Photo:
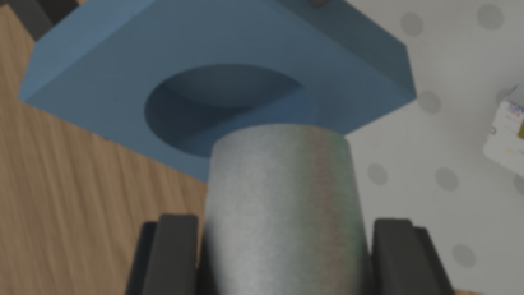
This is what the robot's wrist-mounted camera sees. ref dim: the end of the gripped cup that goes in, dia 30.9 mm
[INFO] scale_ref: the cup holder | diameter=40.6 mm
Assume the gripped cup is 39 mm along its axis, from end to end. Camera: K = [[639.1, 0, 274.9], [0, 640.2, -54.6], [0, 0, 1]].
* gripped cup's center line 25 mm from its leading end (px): (284, 274)
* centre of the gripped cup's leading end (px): (281, 151)
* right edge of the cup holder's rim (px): (317, 115)
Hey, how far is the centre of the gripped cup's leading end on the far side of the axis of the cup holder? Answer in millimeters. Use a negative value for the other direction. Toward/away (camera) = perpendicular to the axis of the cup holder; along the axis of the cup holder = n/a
-0.4
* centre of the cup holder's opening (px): (231, 116)
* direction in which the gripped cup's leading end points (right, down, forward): [-0.02, -0.79, 0.61]
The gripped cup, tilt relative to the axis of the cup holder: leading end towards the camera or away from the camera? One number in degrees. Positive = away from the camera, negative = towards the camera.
-9
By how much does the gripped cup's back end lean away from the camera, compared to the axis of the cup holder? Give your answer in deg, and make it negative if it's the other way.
9
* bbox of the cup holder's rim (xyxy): [144, 63, 317, 160]
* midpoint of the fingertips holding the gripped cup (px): (284, 248)
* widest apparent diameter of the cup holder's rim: 174 px
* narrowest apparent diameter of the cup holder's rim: 96 px
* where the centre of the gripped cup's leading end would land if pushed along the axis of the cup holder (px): (280, 114)
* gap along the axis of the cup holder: 9.3 mm
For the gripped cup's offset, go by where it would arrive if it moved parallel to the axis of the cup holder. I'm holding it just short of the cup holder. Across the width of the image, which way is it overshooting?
To the right.
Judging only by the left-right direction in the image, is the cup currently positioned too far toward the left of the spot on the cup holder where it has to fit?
No
